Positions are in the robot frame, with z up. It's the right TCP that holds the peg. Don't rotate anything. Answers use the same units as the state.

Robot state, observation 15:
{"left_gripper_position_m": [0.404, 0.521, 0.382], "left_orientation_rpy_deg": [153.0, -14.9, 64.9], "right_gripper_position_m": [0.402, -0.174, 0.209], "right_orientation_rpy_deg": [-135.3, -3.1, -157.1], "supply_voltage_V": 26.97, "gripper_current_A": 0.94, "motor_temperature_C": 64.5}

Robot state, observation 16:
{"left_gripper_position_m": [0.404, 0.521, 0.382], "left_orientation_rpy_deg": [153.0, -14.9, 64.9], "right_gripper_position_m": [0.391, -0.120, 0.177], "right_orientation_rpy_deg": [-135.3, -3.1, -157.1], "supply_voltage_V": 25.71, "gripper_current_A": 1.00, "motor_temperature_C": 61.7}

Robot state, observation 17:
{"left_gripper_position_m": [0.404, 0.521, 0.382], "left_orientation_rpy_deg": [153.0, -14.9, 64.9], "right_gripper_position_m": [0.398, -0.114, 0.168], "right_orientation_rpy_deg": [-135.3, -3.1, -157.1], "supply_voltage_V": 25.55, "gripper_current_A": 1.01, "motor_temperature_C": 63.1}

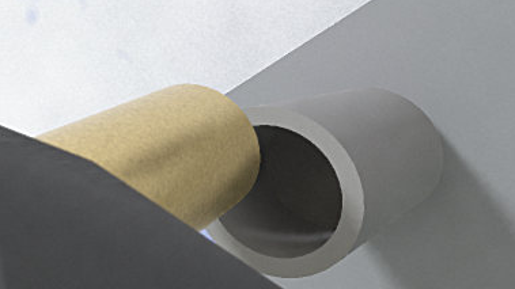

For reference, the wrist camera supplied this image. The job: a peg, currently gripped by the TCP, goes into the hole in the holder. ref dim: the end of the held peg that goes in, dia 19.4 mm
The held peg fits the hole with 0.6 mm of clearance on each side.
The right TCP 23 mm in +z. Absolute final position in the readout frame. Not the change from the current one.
[0.398, -0.114, 0.191]
